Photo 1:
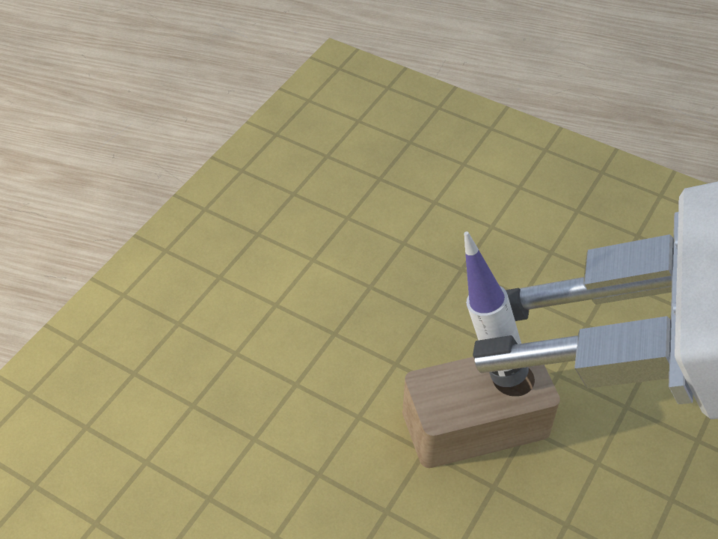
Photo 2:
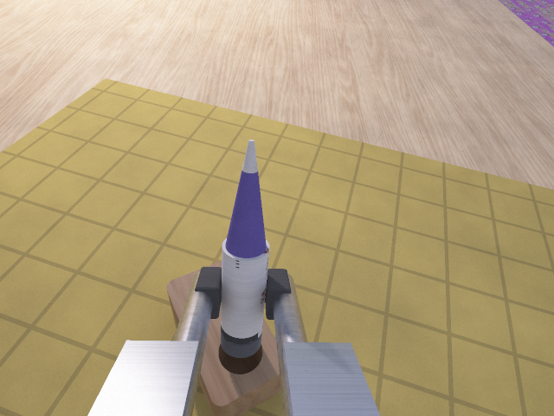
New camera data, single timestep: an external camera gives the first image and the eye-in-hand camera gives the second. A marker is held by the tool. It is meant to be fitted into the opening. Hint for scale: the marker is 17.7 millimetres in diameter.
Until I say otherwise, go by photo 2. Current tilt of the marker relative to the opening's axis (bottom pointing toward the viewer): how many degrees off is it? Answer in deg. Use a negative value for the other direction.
17.6

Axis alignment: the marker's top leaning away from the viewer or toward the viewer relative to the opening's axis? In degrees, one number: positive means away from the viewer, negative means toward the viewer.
17.6

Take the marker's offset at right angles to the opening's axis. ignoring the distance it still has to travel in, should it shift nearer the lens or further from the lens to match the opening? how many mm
nearer the lens, 2.2 mm

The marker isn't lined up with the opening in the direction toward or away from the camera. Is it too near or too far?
Too far

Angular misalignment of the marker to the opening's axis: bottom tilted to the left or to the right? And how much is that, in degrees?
left, 0.6 deg

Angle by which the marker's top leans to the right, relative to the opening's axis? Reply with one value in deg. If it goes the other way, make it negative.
0.6

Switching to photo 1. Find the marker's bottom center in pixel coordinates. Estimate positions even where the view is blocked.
(509, 372)

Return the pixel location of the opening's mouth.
(513, 378)

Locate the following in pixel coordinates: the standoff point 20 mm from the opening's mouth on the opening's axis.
(518, 353)

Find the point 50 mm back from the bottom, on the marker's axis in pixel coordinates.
(487, 302)

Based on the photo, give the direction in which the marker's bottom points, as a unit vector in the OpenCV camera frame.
[0.29, 0.67, 0.69]

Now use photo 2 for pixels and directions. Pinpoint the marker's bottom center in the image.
(240, 342)

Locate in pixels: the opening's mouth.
(240, 351)

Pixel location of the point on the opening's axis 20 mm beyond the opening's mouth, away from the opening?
(241, 331)

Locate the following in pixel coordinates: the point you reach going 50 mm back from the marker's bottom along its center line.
(245, 249)

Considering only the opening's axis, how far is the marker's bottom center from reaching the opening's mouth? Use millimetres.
4.1 mm

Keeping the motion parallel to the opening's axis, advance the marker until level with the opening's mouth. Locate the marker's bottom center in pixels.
(240, 346)

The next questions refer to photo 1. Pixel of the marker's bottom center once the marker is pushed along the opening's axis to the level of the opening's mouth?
(508, 377)
